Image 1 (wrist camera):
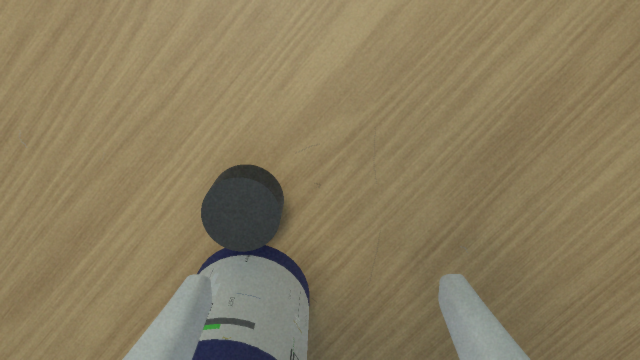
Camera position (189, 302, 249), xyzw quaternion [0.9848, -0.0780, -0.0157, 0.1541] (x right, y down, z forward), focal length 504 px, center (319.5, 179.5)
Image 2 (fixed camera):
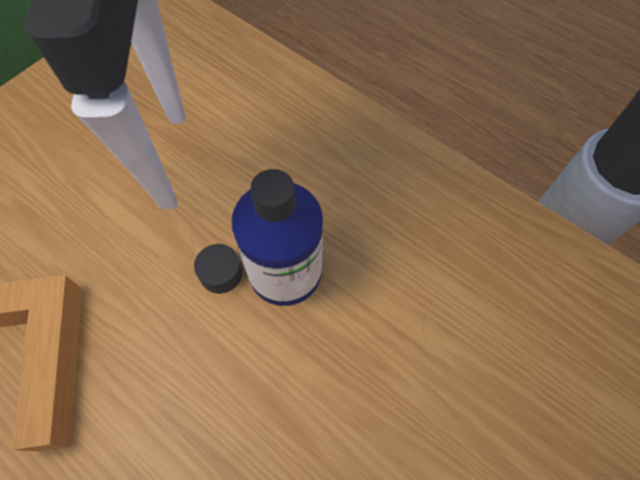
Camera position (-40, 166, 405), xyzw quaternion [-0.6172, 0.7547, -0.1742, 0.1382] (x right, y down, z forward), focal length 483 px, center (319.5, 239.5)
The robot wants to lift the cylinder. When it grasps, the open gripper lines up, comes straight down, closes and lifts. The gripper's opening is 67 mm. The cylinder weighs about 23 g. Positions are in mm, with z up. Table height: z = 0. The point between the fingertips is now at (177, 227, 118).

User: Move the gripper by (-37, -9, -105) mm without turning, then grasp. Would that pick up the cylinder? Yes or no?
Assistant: Yes

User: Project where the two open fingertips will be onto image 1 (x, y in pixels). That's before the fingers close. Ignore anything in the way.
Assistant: (187, 209) and (321, 208)

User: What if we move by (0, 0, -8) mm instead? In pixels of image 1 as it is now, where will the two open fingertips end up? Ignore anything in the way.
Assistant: (216, 277) and (433, 276)
